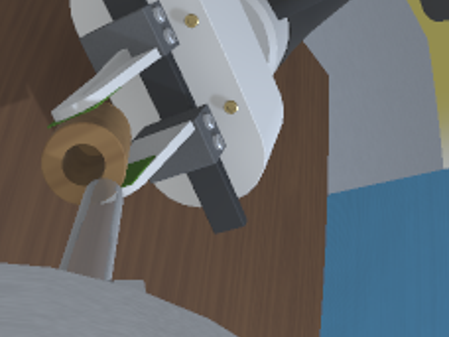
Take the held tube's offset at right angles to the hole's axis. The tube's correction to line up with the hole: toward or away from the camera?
Toward
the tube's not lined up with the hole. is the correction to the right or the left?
to the left
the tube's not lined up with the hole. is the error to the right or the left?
to the right
